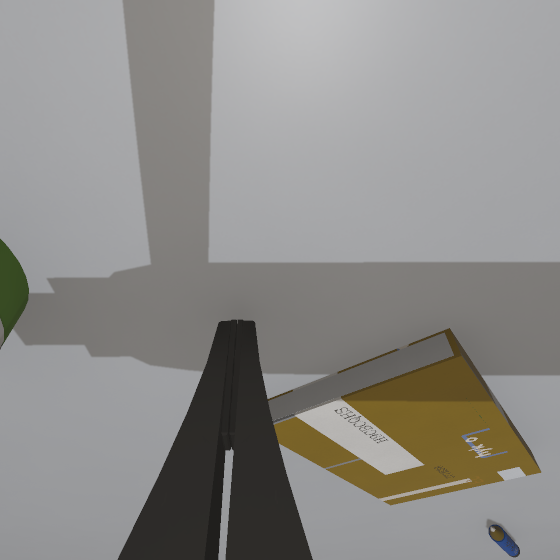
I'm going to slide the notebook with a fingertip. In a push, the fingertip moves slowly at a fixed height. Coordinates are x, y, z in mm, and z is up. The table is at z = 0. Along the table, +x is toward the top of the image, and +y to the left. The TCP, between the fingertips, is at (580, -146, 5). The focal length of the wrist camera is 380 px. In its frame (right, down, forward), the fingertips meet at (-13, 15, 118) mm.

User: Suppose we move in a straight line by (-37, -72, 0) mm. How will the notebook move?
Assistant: It slides, and turns clockwise by about 15° (seen from above).

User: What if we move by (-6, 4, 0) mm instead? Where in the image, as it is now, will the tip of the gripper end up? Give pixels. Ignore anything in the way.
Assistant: (228, 340)

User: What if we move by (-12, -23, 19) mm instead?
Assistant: (315, 403)
